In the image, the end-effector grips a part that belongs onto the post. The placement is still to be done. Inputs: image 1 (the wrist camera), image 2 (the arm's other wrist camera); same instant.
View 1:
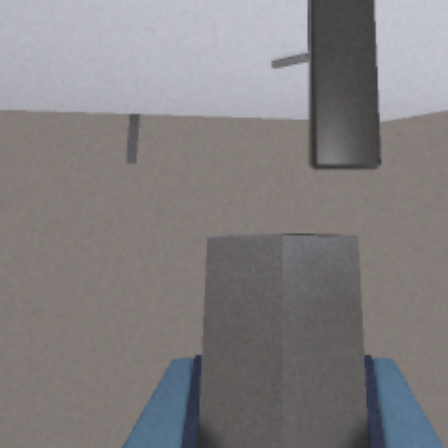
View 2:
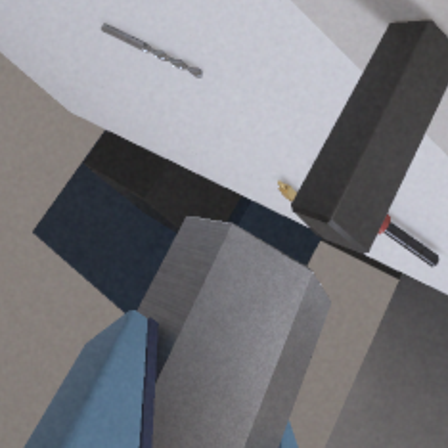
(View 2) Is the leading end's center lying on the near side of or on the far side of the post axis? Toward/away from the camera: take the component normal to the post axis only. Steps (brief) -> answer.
View 2: leading end at (257, 257), post at (326, 231)
View 1: leading end at (282, 237), post at (343, 169)
Let g be the gap along the axis, d the offset away from view 2's camera, and s the offset to the right in view 2
s ≈ -8.9 mm
In view 2 it looks 10.5 mm out along the axis: 0.98 g + 0.18 d + 0.01 s = 10.5
In view 1 it looks -11.5 mm across the axis (right is positive): 0.53 d + 0.85 s = -11.5
Solving: g = 12.2 mm, d = -7.4 mm
Answer: near side
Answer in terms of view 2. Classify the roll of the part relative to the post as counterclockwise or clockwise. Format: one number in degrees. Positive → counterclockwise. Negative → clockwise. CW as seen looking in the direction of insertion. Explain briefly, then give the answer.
Across its leading end, its midline runs from (208, 218) to (304, 293)
Matched to the post, that would run from (209, 218) to (303, 292)
So it's rolled about 1° counterclockwise
Answer: 1
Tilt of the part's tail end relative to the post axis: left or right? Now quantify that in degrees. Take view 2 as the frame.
right, 5°
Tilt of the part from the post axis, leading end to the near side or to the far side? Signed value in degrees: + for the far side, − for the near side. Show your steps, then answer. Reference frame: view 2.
If it were straight, the part would be seen about 84° from end-on
It's seen about 78° from end-on
Its tail end leans 84 - 78 = 6° to the near side, so its leading end points to the far side
Answer: 6
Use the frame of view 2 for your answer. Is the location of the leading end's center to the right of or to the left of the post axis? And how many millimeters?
left, 8.9 mm
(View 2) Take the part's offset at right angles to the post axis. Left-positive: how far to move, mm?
-8.9 mm
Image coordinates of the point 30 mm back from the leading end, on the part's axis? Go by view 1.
(283, 434)
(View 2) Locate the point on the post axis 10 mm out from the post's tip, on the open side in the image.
(302, 278)
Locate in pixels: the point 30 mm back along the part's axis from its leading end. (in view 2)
(180, 431)
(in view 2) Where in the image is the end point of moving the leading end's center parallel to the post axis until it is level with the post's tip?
(289, 199)
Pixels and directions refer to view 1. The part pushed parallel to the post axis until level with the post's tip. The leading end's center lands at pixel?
(283, 169)
